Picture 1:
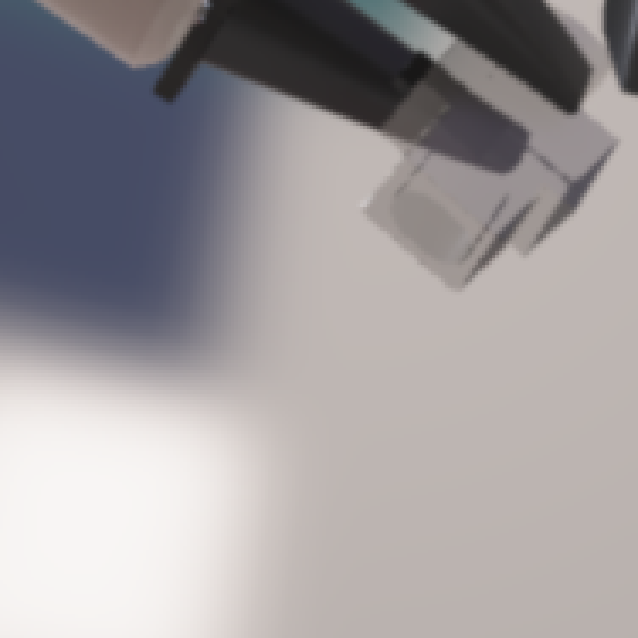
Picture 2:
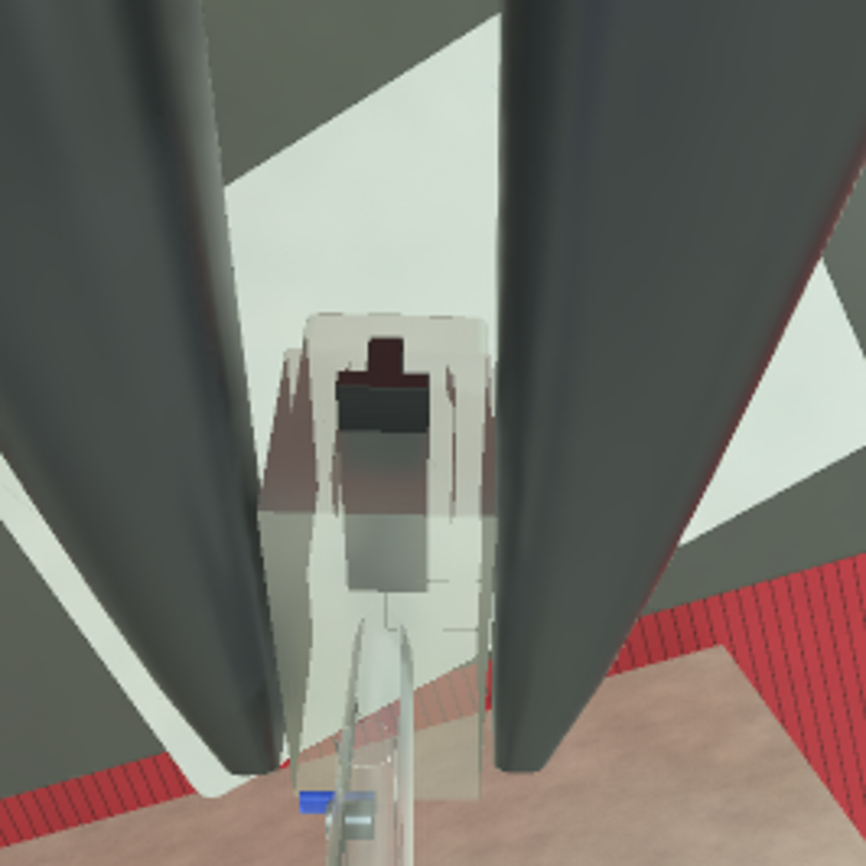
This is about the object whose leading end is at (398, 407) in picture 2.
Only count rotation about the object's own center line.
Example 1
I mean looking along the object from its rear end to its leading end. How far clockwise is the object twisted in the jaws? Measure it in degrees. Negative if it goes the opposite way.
2
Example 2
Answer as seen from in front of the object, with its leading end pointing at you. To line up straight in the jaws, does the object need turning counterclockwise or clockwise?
Clockwise
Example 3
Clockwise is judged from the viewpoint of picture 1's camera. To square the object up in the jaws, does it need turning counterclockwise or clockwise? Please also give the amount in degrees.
2 deg clockwise
